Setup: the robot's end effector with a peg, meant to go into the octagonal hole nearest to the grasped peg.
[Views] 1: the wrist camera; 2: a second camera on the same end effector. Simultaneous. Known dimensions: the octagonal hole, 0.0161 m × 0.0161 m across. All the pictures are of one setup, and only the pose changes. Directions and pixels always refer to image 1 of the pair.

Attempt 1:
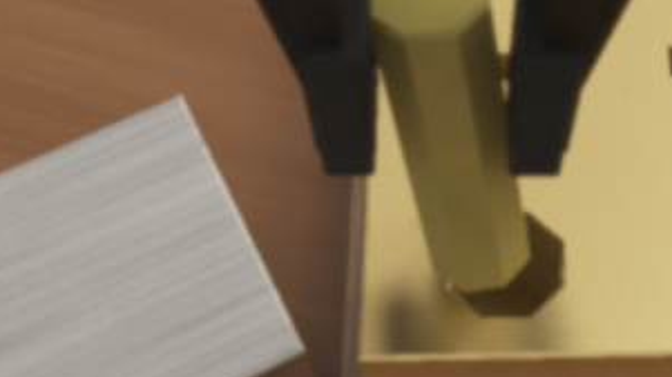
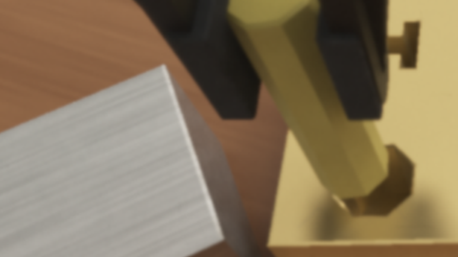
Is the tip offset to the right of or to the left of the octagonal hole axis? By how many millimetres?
left, 3.6 mm
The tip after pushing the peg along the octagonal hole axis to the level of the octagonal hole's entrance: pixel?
[480, 257]
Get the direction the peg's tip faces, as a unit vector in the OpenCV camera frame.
[0.13, 0.64, 0.76]
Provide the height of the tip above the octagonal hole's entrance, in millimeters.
2.2 mm

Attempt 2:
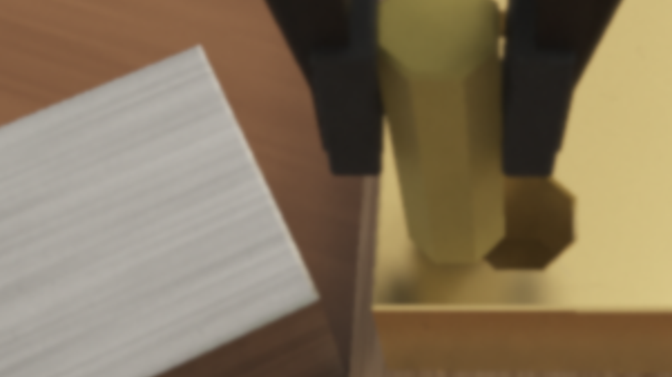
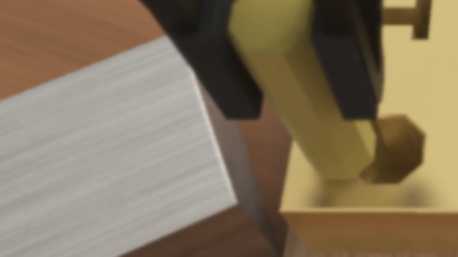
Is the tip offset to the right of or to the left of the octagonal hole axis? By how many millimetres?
left, 9.1 mm
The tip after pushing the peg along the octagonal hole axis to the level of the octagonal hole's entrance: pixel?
[456, 222]
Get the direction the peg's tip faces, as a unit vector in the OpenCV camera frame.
[0.04, 0.50, 0.87]
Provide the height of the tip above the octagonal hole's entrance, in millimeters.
0.4 mm
